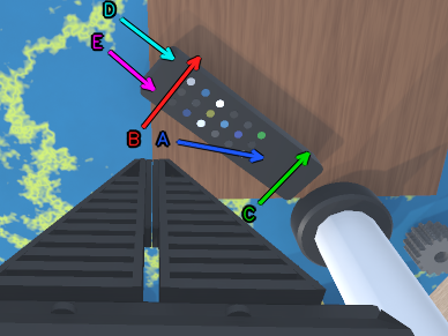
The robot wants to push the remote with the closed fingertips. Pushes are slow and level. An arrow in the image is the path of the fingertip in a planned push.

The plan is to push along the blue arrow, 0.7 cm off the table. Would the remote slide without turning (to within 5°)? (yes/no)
no
